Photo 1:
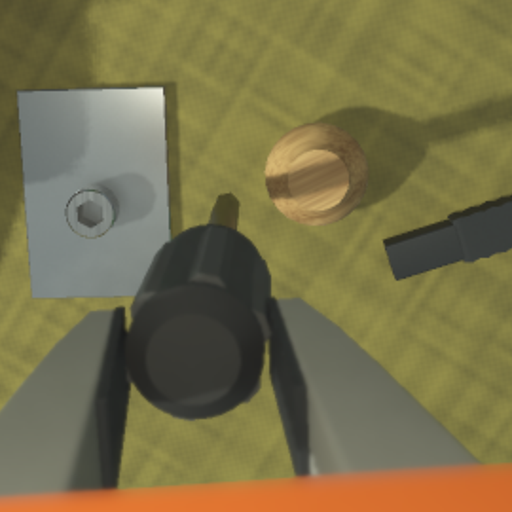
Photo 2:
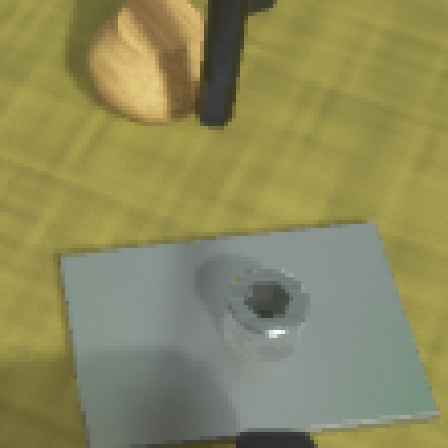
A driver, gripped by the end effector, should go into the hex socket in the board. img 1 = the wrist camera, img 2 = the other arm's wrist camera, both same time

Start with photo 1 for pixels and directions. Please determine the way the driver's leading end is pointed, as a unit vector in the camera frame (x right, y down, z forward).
[0.03, -0.23, 0.97]

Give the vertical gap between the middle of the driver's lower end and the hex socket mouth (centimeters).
0.4 cm

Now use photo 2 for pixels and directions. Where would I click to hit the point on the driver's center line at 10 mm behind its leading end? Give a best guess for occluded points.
(219, 70)

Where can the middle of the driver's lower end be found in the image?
(213, 117)

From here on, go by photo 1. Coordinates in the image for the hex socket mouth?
(90, 214)

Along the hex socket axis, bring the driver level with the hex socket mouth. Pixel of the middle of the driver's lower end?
(227, 201)

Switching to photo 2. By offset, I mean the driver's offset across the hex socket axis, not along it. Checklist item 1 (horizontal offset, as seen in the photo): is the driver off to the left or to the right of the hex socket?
Left

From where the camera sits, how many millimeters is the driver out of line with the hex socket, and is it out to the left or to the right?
12 mm, to the left

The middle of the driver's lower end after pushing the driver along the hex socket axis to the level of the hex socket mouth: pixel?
(211, 134)

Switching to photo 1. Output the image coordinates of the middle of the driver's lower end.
(227, 204)

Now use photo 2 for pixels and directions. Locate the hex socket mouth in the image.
(268, 299)

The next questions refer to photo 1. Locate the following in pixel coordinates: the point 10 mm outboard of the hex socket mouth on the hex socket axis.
(82, 221)

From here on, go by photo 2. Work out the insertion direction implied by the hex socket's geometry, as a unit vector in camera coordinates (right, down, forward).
[0.04, 0.55, 0.83]

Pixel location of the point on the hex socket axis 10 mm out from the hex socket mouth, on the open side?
(277, 258)

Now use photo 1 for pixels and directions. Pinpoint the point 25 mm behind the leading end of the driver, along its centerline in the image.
(222, 224)

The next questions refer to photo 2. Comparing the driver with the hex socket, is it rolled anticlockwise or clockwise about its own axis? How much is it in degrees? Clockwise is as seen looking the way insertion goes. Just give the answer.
clockwise, 19°

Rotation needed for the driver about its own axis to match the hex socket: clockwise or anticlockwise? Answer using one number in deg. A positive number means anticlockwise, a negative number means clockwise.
19

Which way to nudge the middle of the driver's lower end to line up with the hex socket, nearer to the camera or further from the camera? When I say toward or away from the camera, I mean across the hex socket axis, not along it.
nearer

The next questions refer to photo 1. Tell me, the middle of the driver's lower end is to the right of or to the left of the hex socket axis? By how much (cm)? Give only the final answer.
right, 3.2 cm
